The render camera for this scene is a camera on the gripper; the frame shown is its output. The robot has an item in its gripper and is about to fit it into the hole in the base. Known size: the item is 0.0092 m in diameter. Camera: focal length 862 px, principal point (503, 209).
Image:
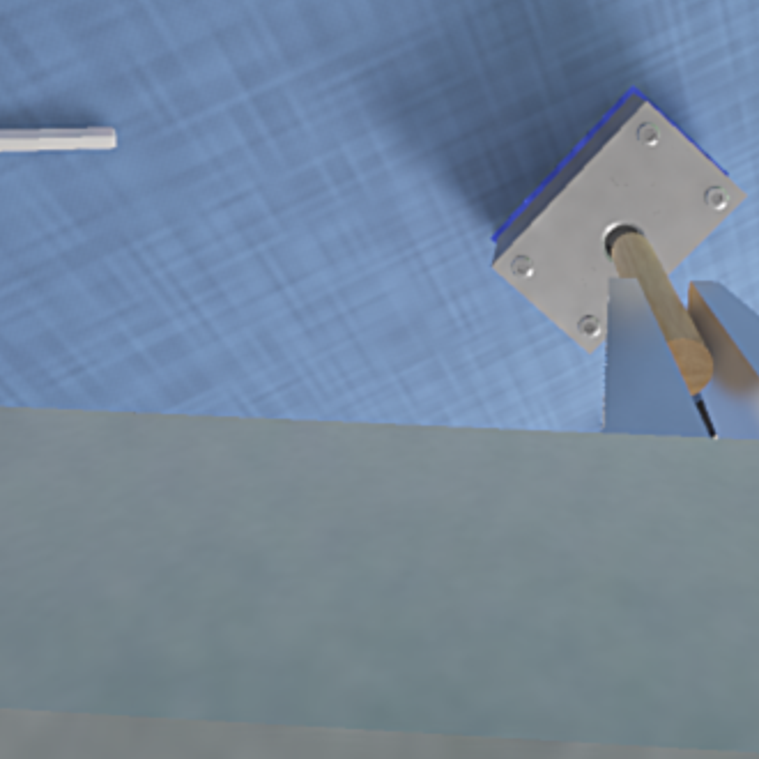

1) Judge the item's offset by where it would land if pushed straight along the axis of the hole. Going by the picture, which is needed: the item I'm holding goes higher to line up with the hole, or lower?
lower

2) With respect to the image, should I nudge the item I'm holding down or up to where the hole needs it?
down
